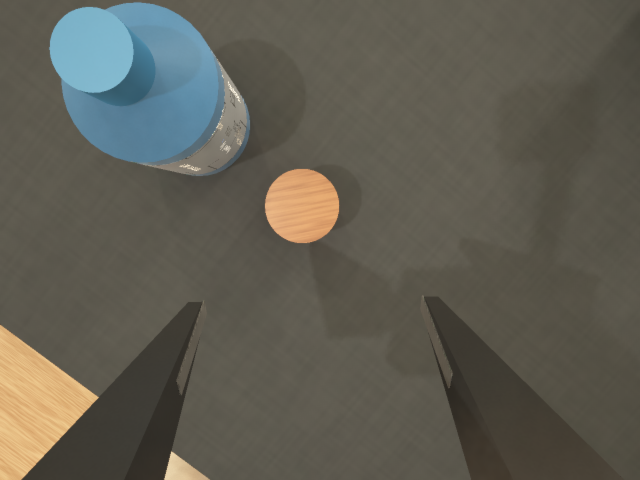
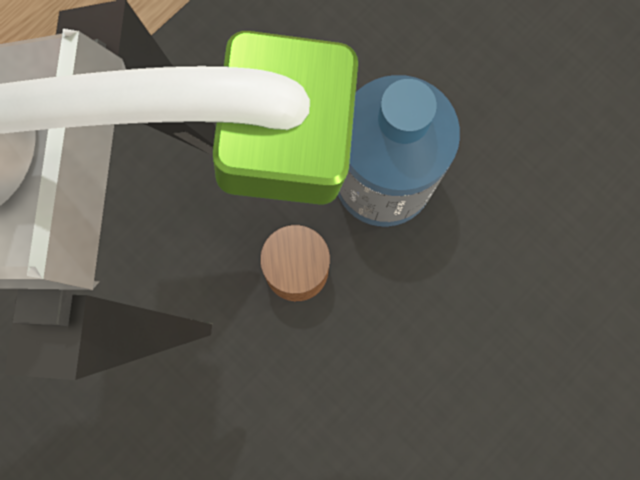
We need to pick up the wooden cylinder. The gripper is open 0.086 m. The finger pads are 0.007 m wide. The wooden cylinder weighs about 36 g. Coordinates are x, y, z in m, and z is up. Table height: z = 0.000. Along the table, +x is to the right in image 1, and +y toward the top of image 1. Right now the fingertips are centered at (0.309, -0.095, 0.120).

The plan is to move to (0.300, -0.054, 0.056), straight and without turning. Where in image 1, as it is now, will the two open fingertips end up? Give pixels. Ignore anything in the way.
(218, 203) and (377, 200)

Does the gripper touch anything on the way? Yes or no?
No
